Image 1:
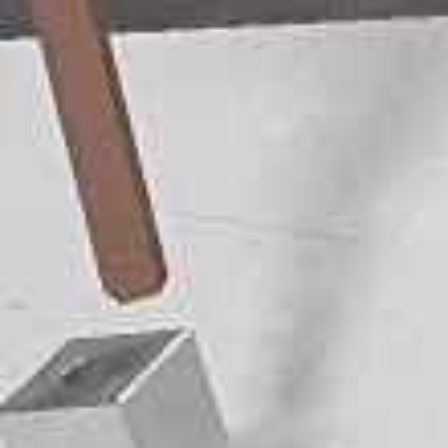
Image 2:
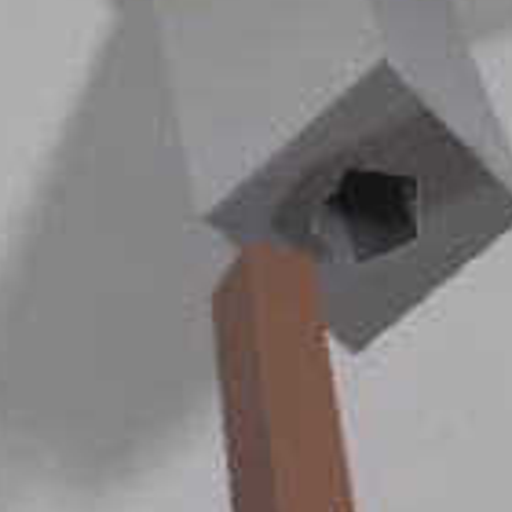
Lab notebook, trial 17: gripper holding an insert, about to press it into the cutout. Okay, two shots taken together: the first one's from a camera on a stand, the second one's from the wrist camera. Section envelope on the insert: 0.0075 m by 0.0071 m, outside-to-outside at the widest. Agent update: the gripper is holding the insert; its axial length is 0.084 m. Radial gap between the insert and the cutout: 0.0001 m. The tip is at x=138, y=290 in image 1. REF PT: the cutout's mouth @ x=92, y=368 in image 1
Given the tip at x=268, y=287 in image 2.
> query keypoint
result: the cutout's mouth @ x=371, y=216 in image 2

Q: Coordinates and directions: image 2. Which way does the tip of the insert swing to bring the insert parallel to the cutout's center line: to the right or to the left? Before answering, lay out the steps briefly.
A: Tip at x=268, y=287
20 mm back along its center line: x=291, y=456
If it were straight, that would be at x=312, y=466
The difference has a component of 17.8 px to the left
At about 16.42 px/mm, that's 17.8 / 16.42 = 1.1 mm
Its rear end leans asin(1.1 / 20) = 3° that way, so its tip points to the right
So: left
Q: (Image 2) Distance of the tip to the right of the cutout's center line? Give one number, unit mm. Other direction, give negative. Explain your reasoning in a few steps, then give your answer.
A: Tip at x=268, y=287, cutout at x=371, y=216
Gap along the axis ≈ 5.7 mm
Pushed straight in, it lands at x=257, y=242
Its miss has a component of 116.6 px to the left
Scale that way ≈ 14.52 px/mm
Offset = 116.6 / 14.52 = 8.0 mm
So: -8.0
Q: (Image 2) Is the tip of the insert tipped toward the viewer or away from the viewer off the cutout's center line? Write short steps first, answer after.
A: If it were straight, the insert would be seen about 34° from end-on
It's seen about 31° from end-on
Its rear end leans 34 - 31 = 3° toward the viewer, so its tip points away from the viewer
So: away
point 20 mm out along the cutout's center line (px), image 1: x=35, y=204
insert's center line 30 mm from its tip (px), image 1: x=74, y=39
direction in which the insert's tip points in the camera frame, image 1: [0.21, 0.95, 0.25]
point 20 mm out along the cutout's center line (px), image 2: x=424, y=383
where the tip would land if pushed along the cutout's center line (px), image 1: x=153, y=335
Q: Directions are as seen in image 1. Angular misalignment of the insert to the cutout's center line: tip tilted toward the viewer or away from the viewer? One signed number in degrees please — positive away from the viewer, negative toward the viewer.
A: 2
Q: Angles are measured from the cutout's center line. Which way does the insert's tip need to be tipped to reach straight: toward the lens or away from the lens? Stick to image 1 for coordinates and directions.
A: Toward the lens, by 2°.
